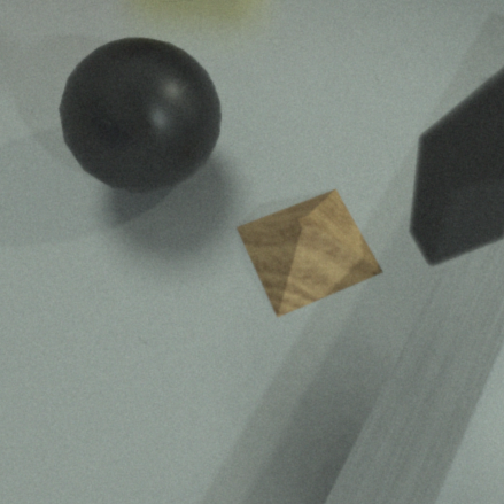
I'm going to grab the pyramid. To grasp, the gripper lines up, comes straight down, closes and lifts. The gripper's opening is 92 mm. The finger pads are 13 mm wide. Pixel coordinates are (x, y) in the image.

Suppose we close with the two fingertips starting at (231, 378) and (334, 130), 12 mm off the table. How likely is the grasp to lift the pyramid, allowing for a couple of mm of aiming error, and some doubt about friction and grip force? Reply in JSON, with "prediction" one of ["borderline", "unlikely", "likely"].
{"prediction": "unlikely"}
